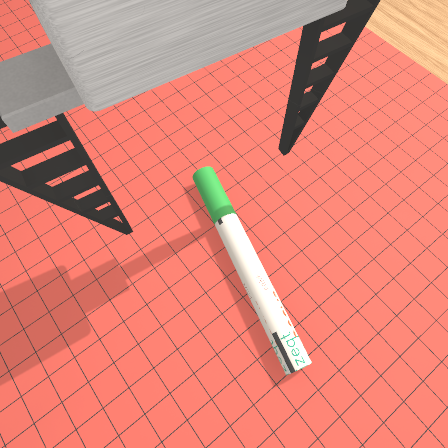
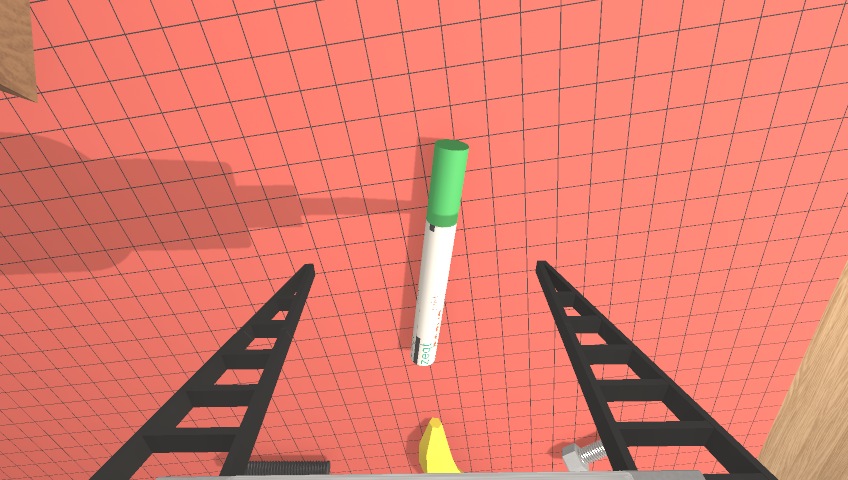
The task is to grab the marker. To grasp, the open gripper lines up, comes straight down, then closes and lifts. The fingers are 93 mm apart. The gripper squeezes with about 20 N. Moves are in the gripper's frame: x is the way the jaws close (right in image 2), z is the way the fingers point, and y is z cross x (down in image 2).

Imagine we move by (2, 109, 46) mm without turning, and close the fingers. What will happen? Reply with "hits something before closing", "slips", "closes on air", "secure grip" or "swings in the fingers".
closes on air
